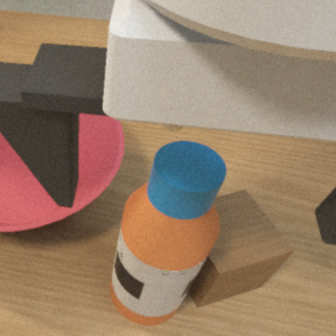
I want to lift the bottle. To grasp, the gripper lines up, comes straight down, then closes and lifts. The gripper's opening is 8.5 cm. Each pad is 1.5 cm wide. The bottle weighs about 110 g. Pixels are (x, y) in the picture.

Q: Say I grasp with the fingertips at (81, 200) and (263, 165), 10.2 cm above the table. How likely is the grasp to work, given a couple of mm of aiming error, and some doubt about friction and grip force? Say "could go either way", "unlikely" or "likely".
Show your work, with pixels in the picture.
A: Way in: clear.
The fingers overlap it by 1.7 cm from their tips.
Width at the pads: 2.7 cm
Once gripped, the pads press on it head-on.
Weight: about 110 g
Center of mass: (159, 250), 0.6 cm horizontally from the middle of where it's gripped
The pads can hold that.
Answer: likely
